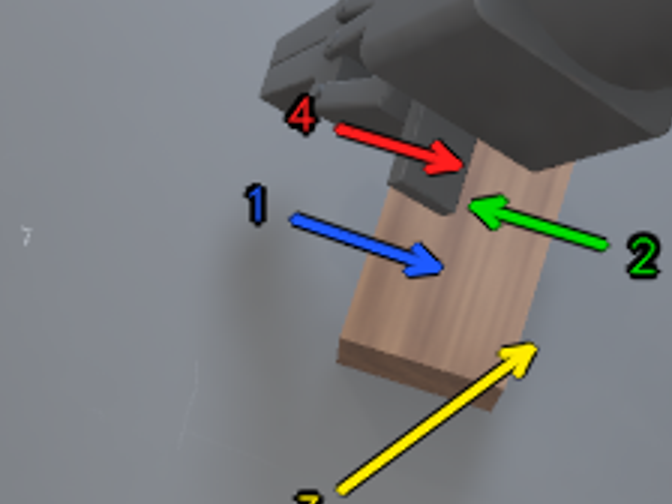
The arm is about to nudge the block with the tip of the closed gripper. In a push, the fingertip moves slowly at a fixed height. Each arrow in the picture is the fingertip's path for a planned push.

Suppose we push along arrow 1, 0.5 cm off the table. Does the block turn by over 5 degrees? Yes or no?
No
